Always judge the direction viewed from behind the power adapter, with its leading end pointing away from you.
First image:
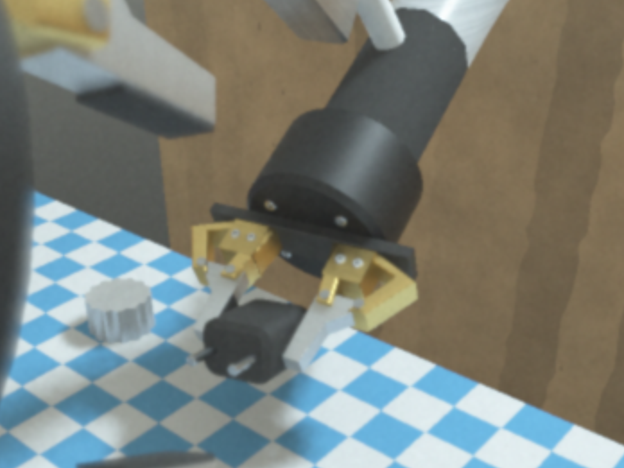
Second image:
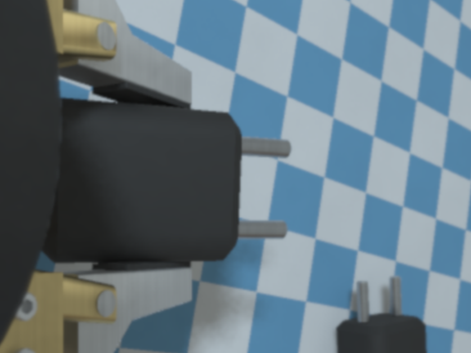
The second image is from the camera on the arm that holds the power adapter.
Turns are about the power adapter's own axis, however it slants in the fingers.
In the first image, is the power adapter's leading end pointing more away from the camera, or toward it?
Toward
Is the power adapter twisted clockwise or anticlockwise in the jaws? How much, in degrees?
6° clockwise
